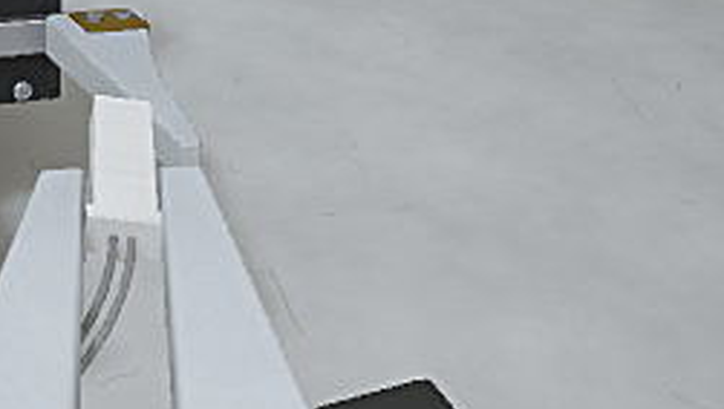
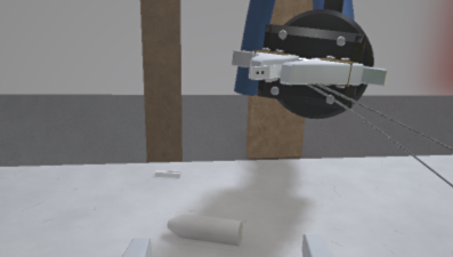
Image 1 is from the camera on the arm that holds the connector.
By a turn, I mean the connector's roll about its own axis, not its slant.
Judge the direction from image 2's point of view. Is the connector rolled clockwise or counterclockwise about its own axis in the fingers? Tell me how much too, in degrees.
10° counterclockwise
